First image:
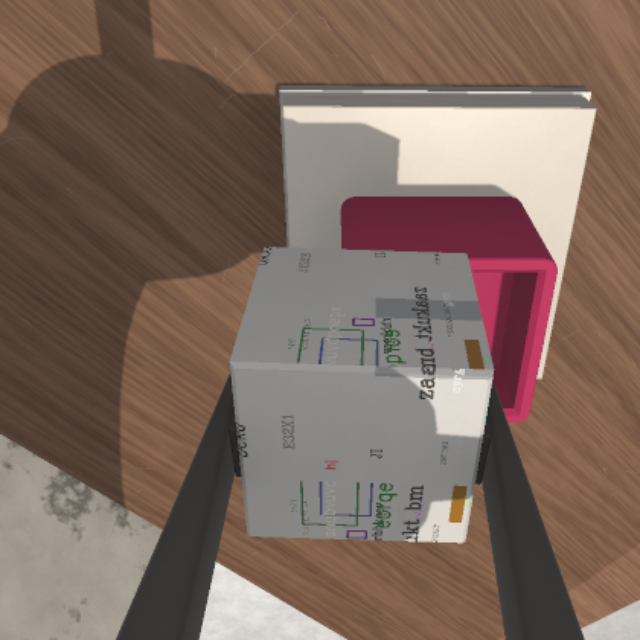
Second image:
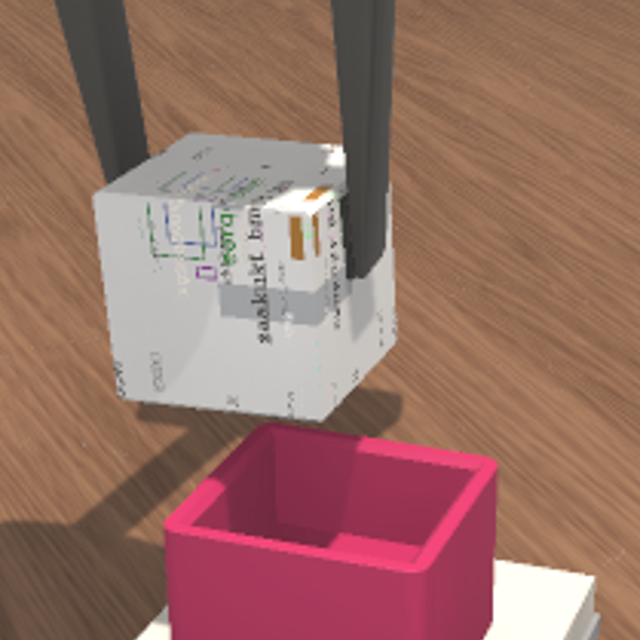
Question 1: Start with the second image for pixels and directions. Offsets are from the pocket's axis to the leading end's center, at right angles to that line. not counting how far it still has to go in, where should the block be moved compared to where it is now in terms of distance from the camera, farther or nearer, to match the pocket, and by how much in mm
nearer, 26.6 mm
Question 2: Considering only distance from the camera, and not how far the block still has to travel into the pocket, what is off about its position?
It is too far from the camera
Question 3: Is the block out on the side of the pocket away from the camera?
Yes
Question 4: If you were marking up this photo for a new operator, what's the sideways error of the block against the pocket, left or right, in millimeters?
Left, 16.5 mm
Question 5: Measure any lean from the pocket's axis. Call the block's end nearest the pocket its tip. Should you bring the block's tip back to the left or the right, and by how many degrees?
The left, 2.9°
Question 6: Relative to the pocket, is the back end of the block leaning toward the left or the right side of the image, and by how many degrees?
Toward the left side, 2.9 degrees
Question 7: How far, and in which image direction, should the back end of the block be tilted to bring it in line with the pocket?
2.9° to the right
